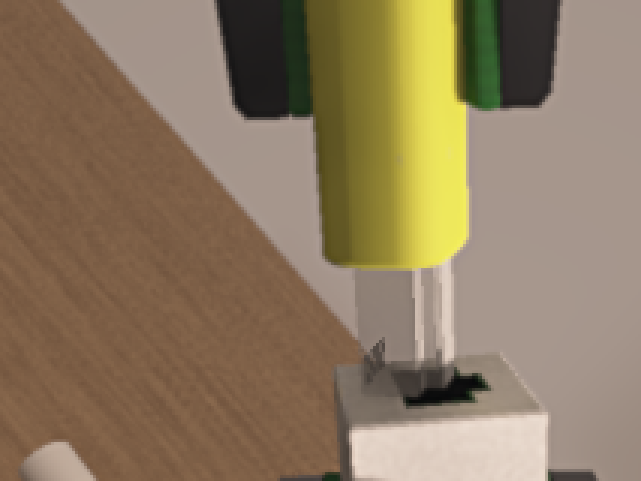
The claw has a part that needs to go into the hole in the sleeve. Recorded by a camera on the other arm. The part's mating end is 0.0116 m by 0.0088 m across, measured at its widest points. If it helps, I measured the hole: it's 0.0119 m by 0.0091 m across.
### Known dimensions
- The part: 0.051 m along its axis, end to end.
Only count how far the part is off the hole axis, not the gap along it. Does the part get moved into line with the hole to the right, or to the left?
right
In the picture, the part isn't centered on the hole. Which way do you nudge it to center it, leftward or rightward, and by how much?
Rightward, 3.3 mm
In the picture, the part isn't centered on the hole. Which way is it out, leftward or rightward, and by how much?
Leftward, 3.3 mm
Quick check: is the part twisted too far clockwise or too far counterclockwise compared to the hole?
clockwise
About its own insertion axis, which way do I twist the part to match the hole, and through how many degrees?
Counterclockwise, through 24 degrees.
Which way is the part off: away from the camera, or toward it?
away
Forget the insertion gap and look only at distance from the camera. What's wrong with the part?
Too far from the camera.
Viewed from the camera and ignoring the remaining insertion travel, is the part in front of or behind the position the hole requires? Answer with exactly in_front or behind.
behind
